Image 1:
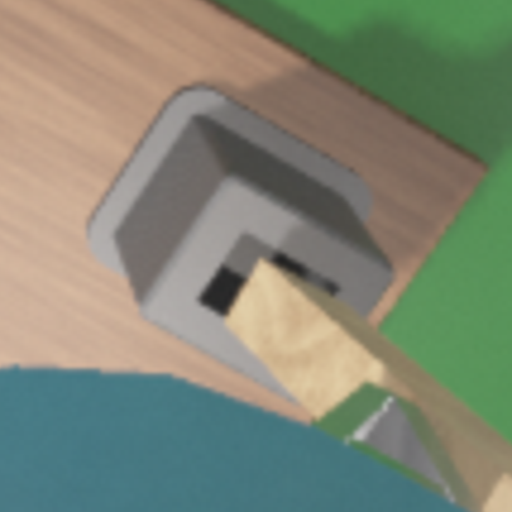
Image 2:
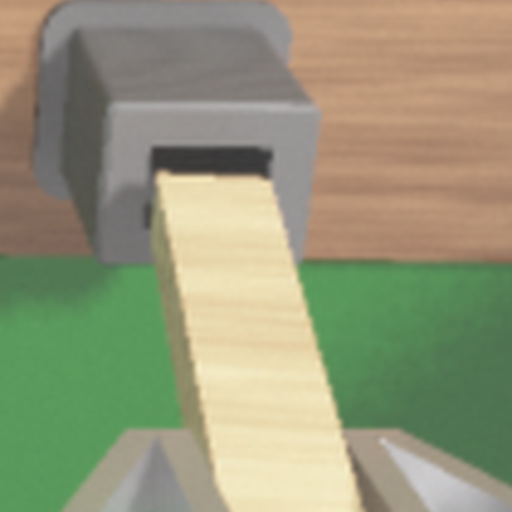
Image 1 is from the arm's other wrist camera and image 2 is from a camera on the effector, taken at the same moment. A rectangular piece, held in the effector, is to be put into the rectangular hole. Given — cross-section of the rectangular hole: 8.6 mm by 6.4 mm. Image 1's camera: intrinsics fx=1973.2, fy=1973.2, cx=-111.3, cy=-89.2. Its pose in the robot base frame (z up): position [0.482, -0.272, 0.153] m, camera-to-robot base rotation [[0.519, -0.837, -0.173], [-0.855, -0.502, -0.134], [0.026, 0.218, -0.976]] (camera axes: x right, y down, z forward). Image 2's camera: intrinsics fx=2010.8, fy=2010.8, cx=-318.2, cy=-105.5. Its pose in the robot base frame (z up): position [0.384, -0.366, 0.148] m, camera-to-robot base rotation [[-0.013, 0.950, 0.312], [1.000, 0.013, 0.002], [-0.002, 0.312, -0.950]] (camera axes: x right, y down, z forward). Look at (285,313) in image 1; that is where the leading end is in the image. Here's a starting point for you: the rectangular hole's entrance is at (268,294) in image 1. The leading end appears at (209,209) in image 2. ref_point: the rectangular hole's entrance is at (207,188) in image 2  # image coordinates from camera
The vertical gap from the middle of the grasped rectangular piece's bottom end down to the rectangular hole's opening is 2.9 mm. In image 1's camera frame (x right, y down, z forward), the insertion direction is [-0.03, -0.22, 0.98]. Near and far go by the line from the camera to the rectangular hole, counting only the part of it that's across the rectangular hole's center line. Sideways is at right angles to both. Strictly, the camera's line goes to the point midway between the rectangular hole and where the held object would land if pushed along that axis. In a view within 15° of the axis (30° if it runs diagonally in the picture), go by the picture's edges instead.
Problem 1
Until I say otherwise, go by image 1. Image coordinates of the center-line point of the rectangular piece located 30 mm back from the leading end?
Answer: (483,498)
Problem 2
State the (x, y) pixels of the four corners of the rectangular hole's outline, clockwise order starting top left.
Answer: (243,230), (341,286), (293,357), (195,301)
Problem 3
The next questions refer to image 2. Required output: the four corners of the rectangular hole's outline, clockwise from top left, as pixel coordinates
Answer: (150,146), (273,147), (263,229), (142,228)
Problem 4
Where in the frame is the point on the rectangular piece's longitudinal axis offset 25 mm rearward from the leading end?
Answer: (265,456)
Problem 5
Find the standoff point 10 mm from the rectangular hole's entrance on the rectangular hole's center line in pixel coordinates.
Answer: (244,256)
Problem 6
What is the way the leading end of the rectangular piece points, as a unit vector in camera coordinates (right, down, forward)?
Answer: [0.10, -0.43, 0.89]
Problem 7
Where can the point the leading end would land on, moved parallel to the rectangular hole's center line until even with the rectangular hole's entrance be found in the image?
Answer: (199,190)
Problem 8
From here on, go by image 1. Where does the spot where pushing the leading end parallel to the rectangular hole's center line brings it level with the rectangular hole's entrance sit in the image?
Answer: (276,296)
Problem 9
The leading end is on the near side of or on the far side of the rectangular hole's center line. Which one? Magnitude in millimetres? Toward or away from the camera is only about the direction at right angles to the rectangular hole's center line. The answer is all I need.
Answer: Far side, 0.4 mm
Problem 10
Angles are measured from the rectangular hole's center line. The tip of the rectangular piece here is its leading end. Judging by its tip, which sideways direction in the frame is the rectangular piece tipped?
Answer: Left
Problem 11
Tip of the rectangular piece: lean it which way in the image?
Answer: Right
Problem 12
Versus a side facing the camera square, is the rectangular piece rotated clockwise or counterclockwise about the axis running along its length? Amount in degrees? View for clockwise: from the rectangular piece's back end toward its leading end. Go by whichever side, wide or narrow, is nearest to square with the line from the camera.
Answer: Counterclockwise, 14°
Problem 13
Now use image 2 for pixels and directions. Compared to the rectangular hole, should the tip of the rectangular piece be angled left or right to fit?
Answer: Left.
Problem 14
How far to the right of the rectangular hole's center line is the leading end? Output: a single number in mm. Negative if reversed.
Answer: -0.6
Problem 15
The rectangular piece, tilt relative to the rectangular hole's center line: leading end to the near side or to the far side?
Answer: Near side
